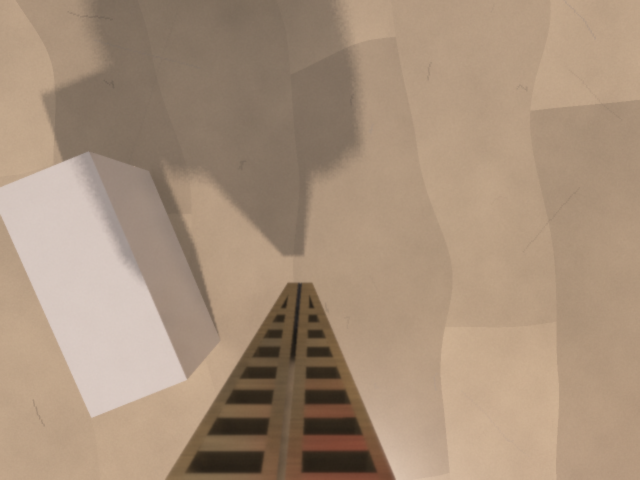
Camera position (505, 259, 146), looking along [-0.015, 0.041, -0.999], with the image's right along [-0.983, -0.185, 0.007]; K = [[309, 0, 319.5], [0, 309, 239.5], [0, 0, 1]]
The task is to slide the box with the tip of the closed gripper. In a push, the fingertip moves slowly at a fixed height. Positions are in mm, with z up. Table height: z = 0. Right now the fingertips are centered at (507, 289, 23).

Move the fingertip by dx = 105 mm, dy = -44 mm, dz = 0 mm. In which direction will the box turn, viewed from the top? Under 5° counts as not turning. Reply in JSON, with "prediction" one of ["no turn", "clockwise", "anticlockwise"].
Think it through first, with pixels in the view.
The push goes from (300, 299) to (56, 139).
In the view, it goes mostly left.
The center of mass is at (124, 278). Projected to the push's height, it's at (117, 279).
The push's line passes above the center of mass.
Pushing left, above the center of mass, turns it counterclockwise.
Answer: {"prediction": "anticlockwise"}

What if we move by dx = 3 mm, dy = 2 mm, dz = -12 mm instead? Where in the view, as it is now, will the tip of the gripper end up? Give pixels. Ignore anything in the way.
(295, 296)

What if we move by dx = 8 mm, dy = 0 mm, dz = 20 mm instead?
(275, 309)

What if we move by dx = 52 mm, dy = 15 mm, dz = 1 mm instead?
(163, 312)

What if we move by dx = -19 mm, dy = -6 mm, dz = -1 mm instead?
(348, 293)

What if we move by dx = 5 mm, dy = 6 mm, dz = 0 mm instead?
(284, 312)

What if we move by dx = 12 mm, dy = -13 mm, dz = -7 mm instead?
(279, 260)
